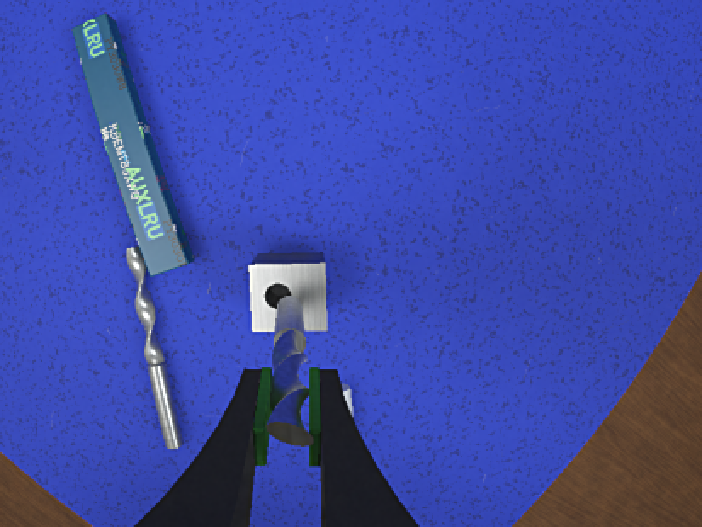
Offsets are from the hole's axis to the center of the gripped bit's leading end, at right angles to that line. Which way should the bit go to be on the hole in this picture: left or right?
left
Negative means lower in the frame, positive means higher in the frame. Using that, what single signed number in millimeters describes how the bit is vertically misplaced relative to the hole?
-2 mm
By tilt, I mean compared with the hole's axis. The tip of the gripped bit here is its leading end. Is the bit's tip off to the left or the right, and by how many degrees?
The left, 2°
